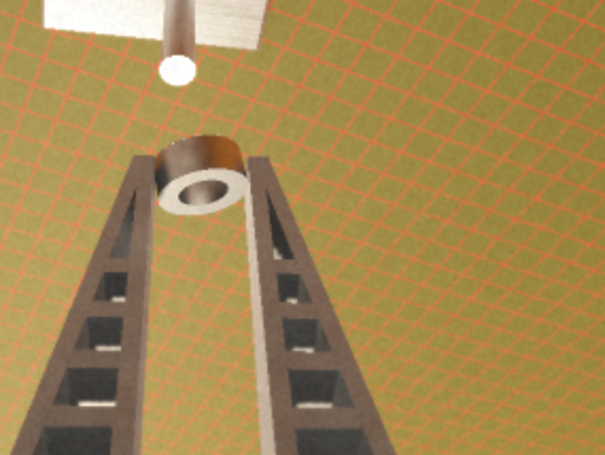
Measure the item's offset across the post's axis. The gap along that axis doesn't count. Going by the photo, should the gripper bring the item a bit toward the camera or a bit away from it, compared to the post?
A bit toward the camera, 3.1 mm.

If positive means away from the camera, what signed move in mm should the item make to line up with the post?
-3.1 mm

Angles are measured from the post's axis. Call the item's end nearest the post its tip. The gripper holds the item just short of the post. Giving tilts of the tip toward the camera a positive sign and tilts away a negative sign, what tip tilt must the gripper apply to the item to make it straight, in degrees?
-17°

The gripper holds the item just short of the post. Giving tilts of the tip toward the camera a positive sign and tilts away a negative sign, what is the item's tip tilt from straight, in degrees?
+17°

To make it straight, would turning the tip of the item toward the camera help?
No

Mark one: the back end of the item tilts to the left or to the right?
right

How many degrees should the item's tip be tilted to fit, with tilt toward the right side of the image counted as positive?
10°

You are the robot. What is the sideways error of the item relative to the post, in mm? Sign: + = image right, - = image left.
+3.3 mm

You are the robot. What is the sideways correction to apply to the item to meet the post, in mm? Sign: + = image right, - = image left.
-3.3 mm

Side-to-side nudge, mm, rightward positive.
-3.3 mm
